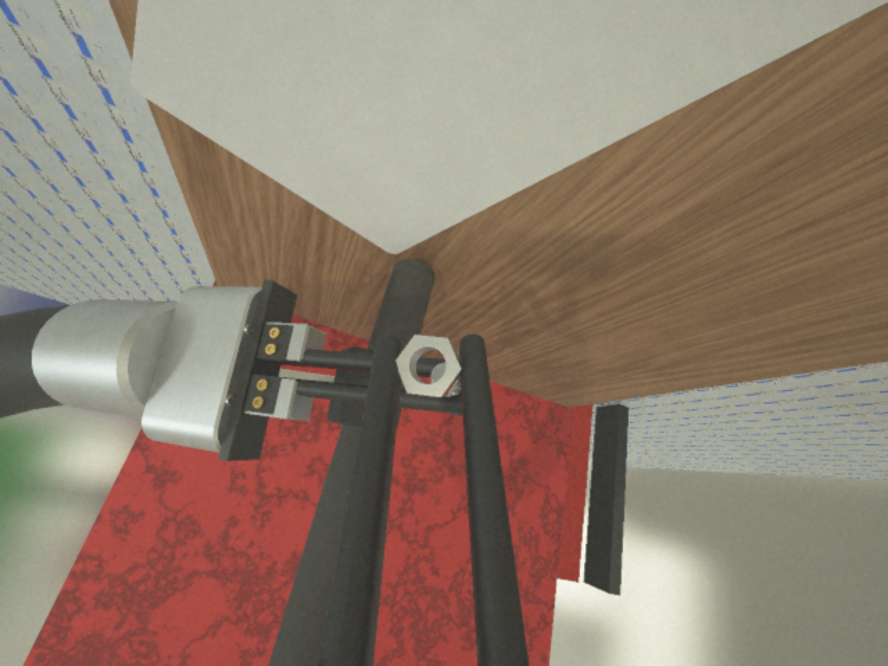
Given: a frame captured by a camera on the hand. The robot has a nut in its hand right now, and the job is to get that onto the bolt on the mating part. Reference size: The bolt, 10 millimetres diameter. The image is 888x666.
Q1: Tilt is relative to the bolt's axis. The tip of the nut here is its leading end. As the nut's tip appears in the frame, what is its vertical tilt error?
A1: Tip tilted up

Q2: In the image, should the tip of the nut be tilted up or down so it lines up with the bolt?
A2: down

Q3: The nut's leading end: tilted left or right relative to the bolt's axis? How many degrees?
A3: right, 5°

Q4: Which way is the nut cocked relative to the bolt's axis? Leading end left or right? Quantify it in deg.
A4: right, 5°

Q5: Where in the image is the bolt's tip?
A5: (444, 376)

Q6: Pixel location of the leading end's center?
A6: (432, 367)

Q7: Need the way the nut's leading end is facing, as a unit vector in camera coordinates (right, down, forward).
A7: [0.15, 0.15, 0.98]

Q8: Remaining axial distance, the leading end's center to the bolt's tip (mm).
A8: Hard to tell when looking along the axis: about 19 to 34 mm. A side view would help.

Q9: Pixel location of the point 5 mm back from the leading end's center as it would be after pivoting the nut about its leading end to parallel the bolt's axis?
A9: (431, 364)
